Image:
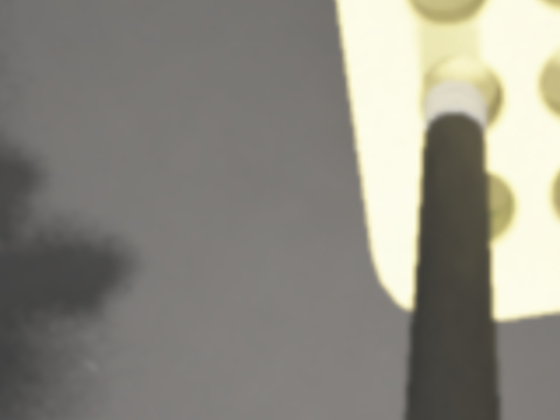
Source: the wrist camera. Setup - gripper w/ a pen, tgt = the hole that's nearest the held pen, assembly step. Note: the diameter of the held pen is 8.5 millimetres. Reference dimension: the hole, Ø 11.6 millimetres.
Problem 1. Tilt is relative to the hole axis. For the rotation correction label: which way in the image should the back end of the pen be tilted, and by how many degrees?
Right, 6°
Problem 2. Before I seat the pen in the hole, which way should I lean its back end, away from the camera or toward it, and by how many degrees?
Away from the camera, by 2 degrees.
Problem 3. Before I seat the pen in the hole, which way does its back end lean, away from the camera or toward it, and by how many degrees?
Toward the camera, by 2 degrees.
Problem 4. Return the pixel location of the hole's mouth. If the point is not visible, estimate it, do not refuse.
(462, 99)
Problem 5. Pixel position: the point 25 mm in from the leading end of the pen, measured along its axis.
(454, 176)
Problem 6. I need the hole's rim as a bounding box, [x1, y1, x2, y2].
[420, 59, 504, 139]
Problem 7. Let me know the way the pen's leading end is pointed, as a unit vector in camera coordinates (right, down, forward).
[0.02, -0.27, 0.96]
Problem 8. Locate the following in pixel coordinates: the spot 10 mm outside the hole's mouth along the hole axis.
(471, 125)
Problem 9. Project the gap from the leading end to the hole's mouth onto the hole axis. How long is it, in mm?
2.2 mm
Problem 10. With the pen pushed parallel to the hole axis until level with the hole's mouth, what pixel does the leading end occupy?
(452, 101)
